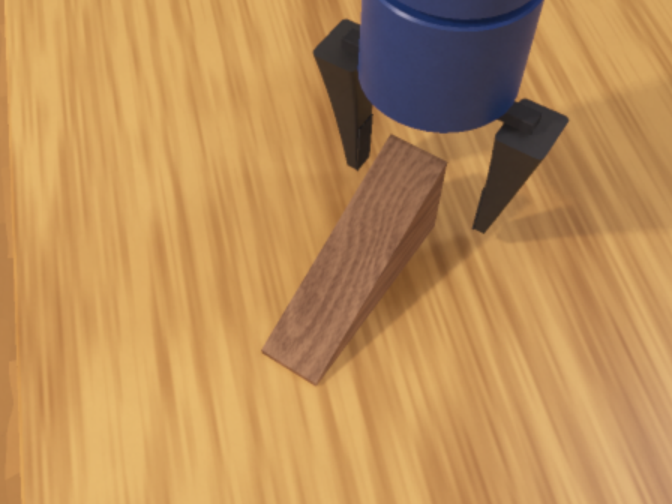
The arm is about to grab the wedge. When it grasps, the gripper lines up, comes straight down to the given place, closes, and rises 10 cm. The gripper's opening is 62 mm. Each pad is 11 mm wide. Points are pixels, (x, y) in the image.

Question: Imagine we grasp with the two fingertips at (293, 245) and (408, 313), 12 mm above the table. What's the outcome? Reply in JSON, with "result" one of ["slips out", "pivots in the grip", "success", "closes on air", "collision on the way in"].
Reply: {"result": "success"}
